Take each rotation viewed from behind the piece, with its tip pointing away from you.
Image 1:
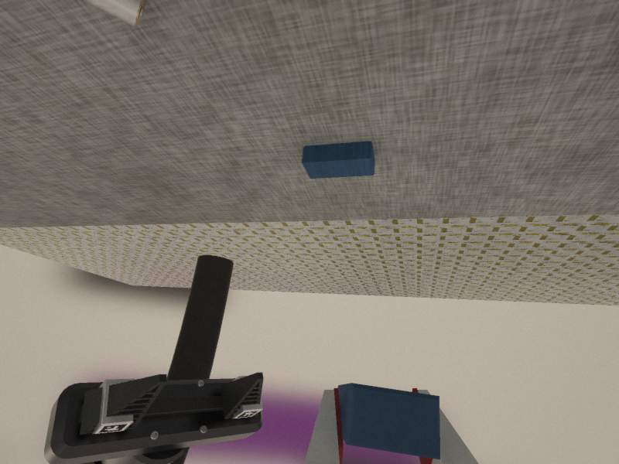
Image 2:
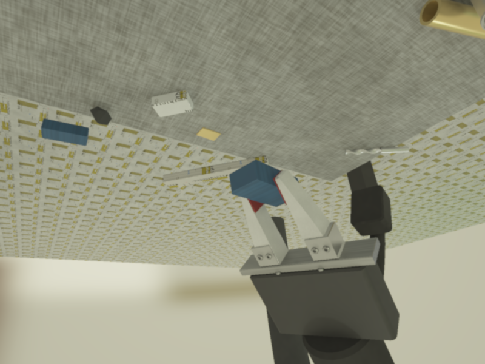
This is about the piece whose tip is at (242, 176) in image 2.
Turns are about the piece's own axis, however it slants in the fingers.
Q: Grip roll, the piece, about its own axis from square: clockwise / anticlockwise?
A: clockwise

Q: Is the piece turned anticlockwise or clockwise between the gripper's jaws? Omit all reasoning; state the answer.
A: clockwise

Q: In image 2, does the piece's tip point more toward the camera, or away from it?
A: toward
